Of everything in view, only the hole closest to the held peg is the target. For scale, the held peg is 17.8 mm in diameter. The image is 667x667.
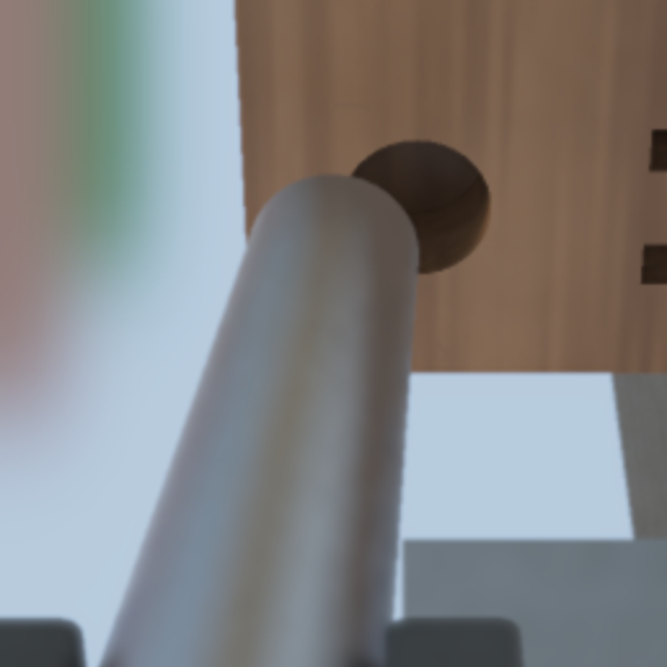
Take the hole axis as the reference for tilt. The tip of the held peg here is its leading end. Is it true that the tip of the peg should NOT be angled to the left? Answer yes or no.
no
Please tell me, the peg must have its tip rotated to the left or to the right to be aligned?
To the left.
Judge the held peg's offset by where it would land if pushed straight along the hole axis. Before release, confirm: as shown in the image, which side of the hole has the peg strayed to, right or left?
Left
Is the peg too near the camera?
Yes
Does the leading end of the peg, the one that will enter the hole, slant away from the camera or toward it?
away
